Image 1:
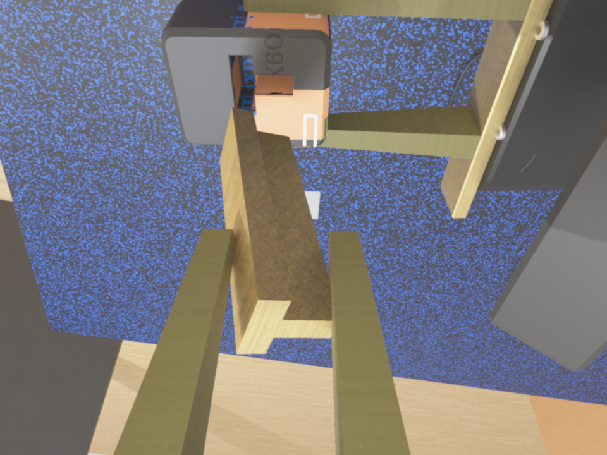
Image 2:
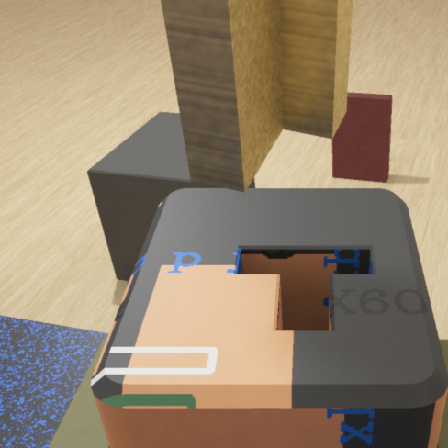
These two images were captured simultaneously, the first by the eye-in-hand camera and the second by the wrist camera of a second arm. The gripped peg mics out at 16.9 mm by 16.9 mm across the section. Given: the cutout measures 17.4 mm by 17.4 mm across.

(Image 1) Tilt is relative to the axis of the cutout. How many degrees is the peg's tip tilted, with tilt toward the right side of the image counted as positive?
-10.8°
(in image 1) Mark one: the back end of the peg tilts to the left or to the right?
right
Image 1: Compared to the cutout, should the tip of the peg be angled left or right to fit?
Right.
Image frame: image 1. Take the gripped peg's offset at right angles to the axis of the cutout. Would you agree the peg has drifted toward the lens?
No
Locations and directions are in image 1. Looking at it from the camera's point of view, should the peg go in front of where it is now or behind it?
front
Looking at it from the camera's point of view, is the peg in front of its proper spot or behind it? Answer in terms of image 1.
behind
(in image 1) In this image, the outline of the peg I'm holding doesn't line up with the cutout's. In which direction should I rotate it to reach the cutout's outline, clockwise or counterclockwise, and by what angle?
Counterclockwise, 17.4°.
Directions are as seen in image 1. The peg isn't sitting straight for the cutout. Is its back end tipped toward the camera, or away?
Toward
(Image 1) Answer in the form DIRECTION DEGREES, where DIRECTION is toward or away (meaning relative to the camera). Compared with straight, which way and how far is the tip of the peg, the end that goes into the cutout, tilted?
away 2.8
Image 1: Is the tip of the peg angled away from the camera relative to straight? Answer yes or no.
yes
